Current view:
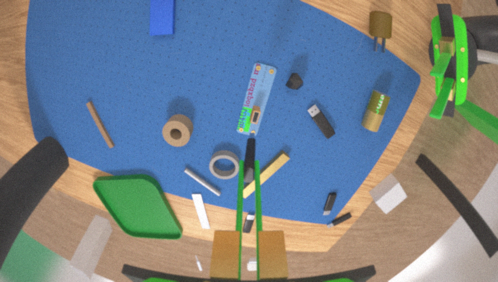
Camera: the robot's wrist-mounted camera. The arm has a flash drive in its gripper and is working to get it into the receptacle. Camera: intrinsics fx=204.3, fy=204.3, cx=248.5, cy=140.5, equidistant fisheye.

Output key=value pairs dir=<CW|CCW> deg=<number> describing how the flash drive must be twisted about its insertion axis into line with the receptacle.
dir=CW deg=15
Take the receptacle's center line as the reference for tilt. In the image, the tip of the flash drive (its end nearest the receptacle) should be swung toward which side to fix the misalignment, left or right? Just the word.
left
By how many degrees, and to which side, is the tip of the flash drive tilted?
5° to the right
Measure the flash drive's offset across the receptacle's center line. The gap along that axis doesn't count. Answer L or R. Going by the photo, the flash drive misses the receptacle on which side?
L
